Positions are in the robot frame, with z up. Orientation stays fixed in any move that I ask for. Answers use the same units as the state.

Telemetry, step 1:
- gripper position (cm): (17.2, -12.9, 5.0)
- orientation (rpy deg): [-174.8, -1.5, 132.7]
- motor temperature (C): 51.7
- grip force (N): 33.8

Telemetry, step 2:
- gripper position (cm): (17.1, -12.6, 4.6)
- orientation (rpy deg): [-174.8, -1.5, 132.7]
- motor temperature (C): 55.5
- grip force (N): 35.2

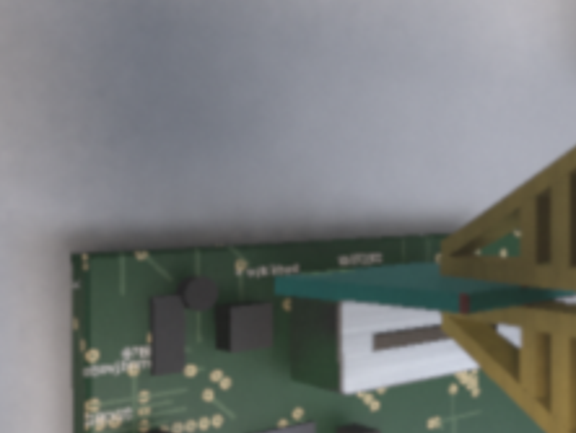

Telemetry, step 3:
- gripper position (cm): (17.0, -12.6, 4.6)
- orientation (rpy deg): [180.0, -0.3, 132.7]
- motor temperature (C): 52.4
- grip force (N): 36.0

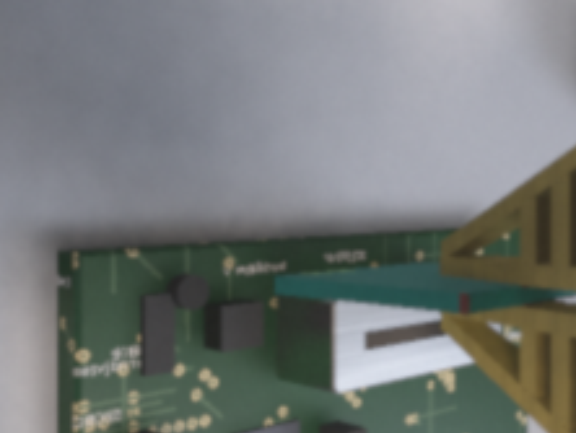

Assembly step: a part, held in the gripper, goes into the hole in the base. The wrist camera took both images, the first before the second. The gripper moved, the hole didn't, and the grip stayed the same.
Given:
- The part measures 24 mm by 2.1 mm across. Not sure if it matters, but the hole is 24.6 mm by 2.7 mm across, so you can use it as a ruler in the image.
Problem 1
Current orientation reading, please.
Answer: [180.0, -0.3, 132.7]
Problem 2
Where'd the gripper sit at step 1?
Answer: (17.2, -12.9, 5.0)
